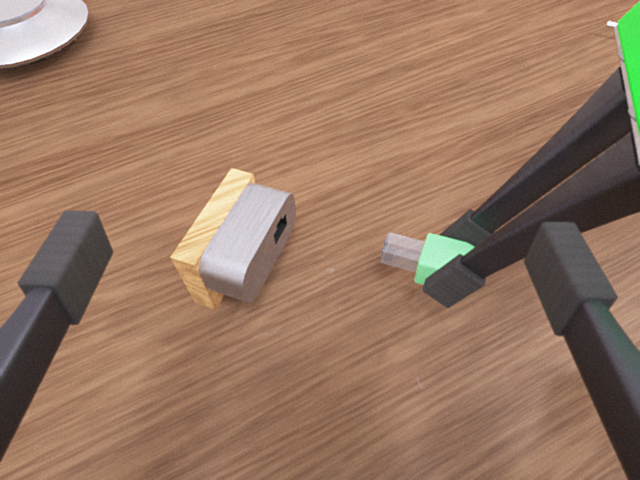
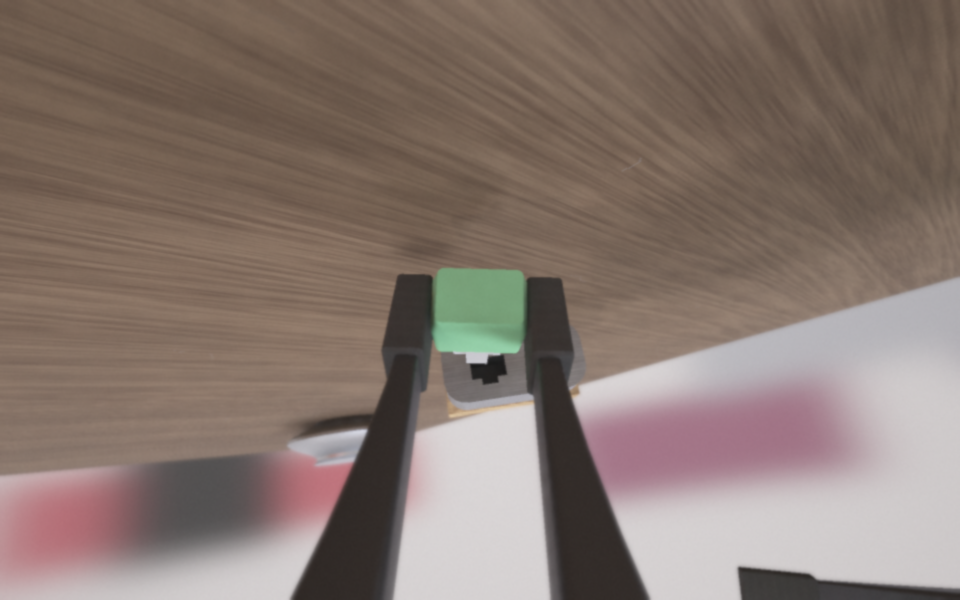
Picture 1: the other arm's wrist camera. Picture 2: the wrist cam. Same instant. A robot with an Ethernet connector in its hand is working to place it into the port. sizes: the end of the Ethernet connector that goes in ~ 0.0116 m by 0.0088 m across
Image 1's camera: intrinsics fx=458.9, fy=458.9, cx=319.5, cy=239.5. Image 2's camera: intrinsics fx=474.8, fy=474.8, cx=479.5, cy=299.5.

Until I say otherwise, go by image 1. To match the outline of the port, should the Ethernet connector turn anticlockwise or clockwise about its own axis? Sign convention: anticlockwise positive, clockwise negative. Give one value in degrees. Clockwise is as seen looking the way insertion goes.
+10
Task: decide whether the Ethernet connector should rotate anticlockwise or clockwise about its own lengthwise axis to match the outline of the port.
Anticlockwise
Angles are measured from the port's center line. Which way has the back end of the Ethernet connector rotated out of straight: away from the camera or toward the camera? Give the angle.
Toward the camera, 2°
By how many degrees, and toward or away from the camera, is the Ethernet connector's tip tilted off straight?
2 degrees, away from the camera.
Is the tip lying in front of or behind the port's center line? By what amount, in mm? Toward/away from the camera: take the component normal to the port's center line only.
0.7 mm behind
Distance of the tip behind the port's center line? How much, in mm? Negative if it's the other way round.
+0.7
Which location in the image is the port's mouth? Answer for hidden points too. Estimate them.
x=280, y=229
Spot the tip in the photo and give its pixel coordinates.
x=384, y=247
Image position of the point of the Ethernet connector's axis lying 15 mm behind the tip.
x=421, y=257
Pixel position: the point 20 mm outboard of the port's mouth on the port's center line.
x=324, y=242
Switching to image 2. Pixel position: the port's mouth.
x=488, y=367
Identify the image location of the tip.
x=476, y=341
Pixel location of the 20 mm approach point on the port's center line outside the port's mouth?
x=490, y=353
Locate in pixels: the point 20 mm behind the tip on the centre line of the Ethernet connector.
x=478, y=320
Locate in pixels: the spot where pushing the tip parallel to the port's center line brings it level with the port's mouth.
x=475, y=375
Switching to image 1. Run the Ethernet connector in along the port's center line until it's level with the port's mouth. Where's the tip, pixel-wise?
x=284, y=218
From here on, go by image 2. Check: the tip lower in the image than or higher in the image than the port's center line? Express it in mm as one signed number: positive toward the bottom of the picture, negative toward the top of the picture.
+2.9
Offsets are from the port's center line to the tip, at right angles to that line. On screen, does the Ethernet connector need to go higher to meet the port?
Yes
